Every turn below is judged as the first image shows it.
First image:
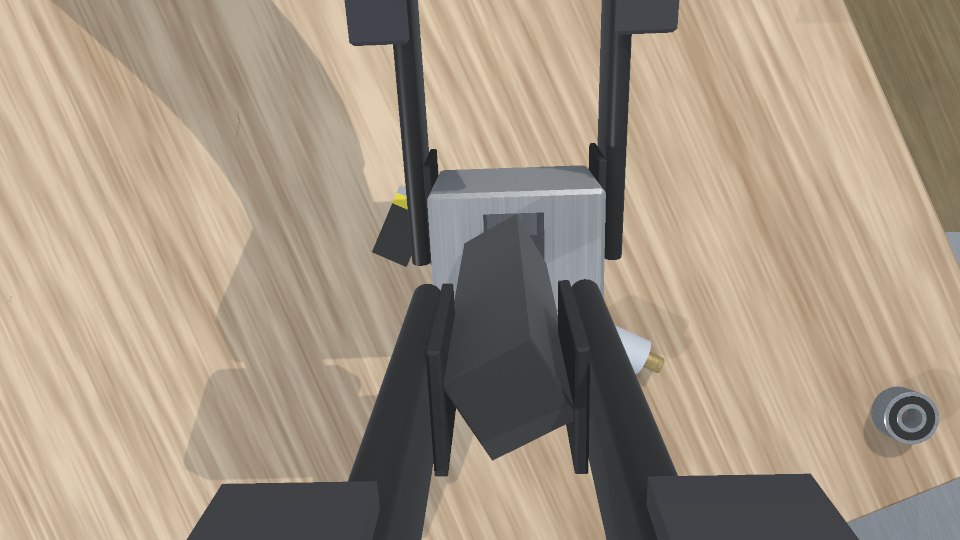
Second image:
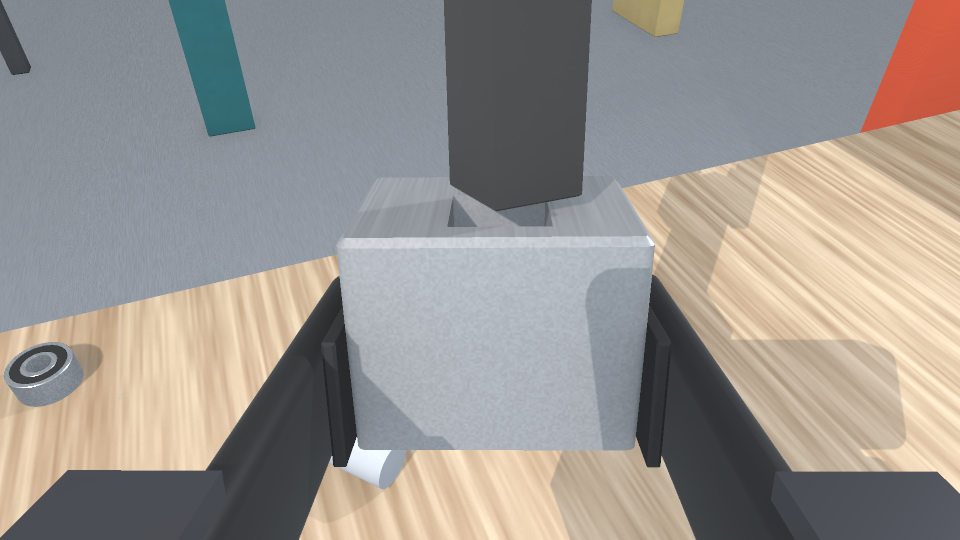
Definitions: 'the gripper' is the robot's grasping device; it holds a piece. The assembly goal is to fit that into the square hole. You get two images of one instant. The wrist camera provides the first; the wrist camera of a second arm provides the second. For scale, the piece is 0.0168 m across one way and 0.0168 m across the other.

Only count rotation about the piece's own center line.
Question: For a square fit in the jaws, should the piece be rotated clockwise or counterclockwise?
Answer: clockwise
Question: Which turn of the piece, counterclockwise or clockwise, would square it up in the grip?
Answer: clockwise
